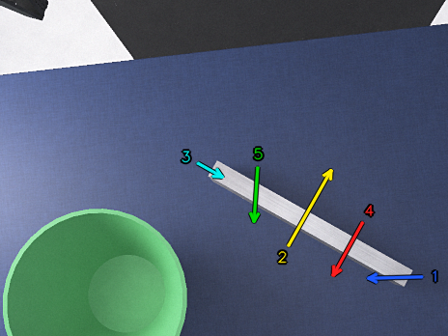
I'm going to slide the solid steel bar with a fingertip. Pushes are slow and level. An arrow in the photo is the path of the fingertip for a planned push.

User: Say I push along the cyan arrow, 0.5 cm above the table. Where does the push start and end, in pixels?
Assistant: From [198, 163] to [221, 176]

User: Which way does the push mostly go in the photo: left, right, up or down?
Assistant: right

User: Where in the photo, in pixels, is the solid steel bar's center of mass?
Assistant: [308, 224]

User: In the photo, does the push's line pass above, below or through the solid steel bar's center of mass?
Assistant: Through it

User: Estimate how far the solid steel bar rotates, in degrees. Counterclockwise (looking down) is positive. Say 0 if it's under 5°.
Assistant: 0
